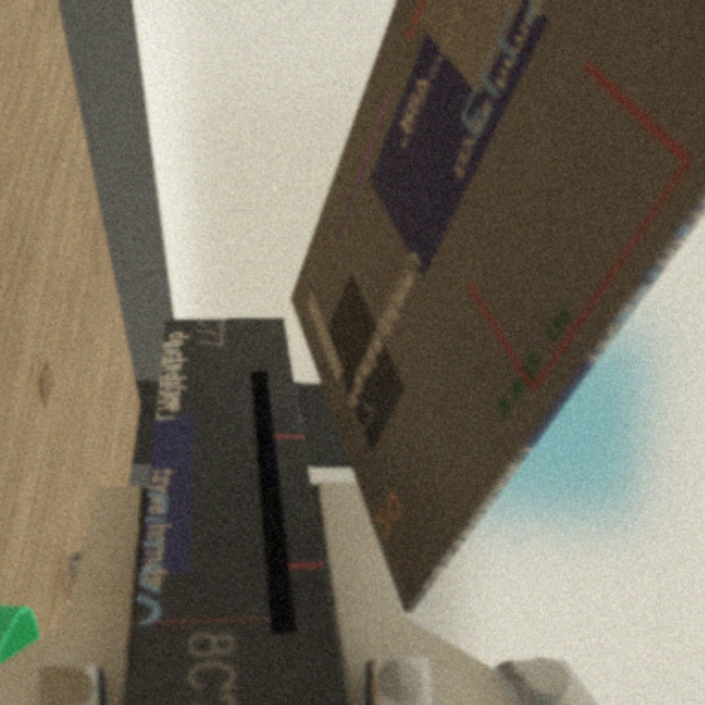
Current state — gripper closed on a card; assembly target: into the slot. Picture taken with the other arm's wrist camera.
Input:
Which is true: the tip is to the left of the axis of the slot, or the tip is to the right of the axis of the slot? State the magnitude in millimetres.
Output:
8.5 mm right

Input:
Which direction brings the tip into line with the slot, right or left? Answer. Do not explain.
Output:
Left

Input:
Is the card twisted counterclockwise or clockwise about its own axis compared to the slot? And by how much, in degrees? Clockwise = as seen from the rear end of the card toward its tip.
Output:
10° counterclockwise

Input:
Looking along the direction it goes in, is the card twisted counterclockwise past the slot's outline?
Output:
Yes.

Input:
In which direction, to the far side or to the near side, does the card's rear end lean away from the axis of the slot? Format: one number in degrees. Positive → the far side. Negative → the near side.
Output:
-8

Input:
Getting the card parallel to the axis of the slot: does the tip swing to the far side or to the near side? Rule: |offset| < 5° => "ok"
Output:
Near side

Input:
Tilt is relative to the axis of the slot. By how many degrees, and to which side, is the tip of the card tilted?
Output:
16° to the left

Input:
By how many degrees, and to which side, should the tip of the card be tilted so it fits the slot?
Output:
16° to the right

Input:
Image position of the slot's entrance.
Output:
(268, 474)

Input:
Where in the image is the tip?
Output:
(340, 430)

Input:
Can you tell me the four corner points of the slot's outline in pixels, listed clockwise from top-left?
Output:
(250, 370), (267, 370), (297, 633), (270, 634)

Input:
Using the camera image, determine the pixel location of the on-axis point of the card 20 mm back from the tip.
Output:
(408, 287)

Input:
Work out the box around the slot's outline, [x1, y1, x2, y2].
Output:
[250, 370, 297, 634]

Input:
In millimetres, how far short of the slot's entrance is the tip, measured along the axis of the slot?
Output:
6.7 mm

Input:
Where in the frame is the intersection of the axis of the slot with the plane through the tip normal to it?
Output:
(269, 429)

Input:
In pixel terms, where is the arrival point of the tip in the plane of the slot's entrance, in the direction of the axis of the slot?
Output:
(336, 476)
